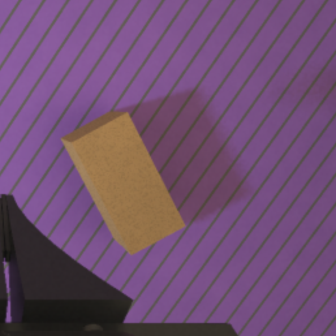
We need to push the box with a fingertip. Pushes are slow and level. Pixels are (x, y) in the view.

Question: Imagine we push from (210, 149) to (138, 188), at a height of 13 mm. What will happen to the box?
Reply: It slides, and turns clockwise by about 30° (seen from above).
